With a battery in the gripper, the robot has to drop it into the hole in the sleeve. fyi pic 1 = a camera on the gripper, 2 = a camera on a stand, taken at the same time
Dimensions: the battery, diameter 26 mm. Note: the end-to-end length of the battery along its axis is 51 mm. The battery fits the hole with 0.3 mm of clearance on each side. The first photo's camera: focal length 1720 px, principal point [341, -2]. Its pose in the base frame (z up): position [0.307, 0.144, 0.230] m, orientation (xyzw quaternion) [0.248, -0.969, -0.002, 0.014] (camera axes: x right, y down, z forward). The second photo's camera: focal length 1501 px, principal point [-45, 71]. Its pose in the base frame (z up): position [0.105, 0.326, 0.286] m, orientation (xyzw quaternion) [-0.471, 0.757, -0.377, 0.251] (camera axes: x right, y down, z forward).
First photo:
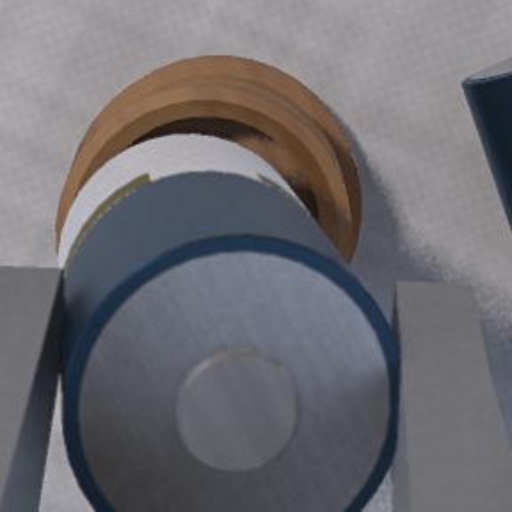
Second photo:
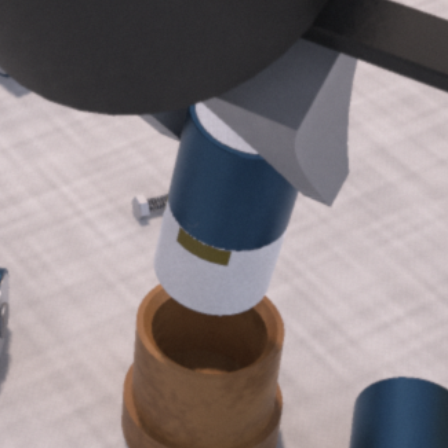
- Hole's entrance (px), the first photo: [204, 234]
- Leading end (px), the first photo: [185, 258]
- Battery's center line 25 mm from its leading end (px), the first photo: [206, 320]
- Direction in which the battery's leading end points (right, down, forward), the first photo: [-0.17, -0.07, 0.98]
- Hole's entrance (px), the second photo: [210, 324]
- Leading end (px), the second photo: [211, 269]
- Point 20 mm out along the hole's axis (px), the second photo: [216, 260]
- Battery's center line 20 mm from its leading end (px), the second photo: [227, 210]
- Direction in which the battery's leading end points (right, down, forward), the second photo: [-0.05, 0.72, 0.69]
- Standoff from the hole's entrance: 1.68 cm
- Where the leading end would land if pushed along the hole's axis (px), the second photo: [205, 322]
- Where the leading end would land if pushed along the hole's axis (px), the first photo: [194, 234]

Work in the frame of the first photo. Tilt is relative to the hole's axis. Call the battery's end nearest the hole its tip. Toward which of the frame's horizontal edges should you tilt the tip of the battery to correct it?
Toward the bottom edge

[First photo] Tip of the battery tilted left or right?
Left

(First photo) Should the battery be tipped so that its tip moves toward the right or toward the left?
Its tip should move toward the right.

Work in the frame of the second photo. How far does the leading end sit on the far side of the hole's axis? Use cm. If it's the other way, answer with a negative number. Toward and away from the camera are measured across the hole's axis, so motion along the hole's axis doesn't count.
0.05
